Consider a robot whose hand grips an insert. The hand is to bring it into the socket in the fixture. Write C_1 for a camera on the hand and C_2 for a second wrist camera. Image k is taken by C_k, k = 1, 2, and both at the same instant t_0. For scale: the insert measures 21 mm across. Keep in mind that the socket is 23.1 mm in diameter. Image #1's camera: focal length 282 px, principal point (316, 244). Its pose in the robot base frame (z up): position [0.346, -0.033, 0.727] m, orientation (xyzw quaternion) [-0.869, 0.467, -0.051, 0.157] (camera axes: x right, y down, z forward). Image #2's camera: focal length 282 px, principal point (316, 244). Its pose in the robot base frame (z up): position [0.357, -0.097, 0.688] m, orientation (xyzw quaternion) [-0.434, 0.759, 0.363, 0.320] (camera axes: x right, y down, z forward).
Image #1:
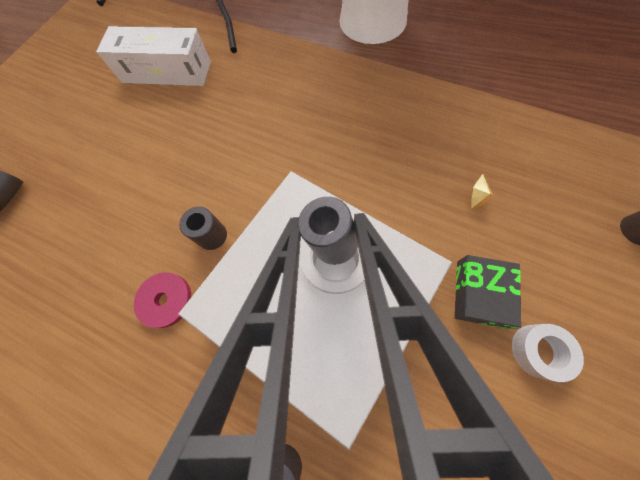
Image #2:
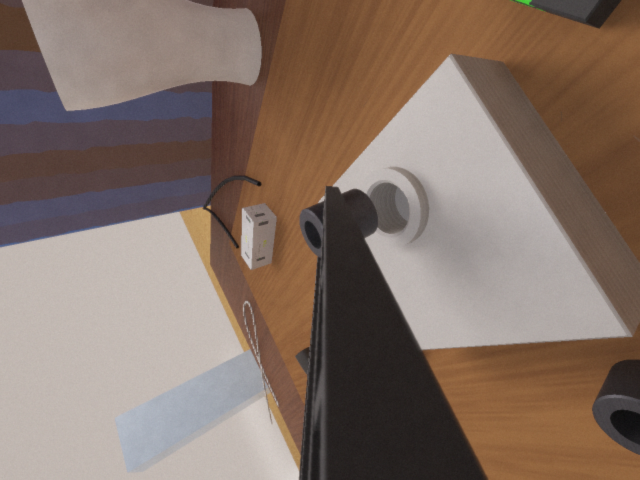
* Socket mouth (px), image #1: (335, 256)
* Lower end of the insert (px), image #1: (335, 242)
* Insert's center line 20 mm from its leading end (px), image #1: (326, 224)
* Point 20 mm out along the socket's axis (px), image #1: (336, 243)
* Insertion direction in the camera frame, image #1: [0.06, 0.32, 0.95]
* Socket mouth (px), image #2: (385, 209)
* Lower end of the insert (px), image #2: (360, 212)
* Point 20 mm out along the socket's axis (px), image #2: (352, 219)
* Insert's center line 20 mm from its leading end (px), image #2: (321, 230)
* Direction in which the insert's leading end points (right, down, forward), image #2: [0.83, -0.40, 0.39]
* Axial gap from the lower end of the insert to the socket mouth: 12.4 mm
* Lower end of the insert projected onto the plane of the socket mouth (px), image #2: (380, 206)
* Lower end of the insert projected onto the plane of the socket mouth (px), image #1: (335, 250)
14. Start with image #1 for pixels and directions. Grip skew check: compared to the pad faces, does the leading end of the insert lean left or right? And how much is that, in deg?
Right, 11°
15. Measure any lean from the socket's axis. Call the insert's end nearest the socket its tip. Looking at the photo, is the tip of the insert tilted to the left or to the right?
To the right.
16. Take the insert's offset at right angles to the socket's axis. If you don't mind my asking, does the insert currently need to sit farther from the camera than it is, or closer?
closer
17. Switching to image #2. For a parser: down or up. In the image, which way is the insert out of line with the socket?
up
